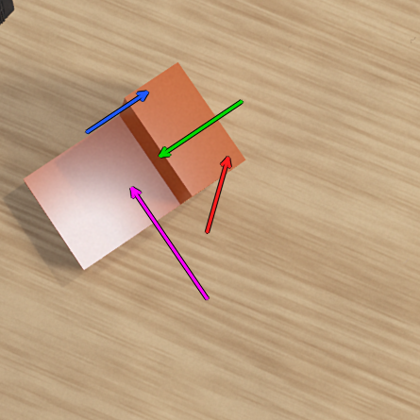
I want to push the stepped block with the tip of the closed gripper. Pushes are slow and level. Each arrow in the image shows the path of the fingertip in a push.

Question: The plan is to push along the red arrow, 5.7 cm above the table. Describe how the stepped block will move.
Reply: It slides, and turns counterclockwise by about 15° (seen from above).
